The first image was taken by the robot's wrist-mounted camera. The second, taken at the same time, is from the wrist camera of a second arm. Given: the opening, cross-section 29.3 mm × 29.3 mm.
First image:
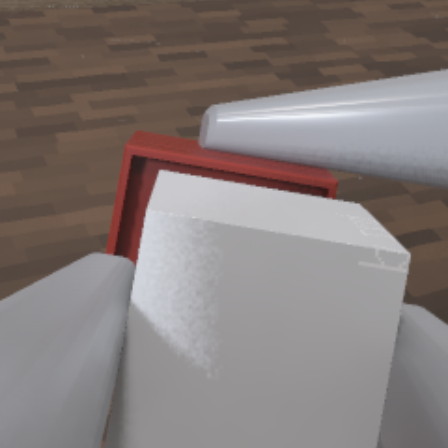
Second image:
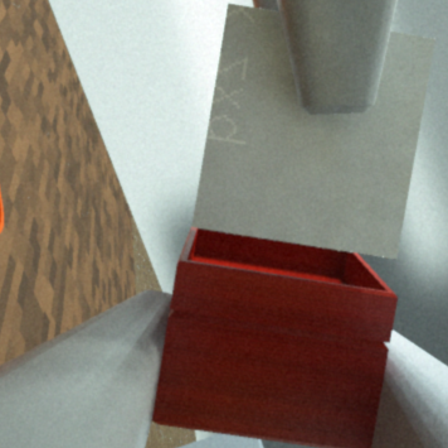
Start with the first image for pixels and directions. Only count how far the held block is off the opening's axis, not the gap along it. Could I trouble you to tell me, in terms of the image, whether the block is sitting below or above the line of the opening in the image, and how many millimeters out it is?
Below, 1 mm
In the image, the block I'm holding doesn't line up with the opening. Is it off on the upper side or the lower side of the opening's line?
lower
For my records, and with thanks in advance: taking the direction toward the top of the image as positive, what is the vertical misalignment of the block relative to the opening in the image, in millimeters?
-1 mm
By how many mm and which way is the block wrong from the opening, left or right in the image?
4 mm right
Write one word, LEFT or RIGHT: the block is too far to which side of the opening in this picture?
RIGHT
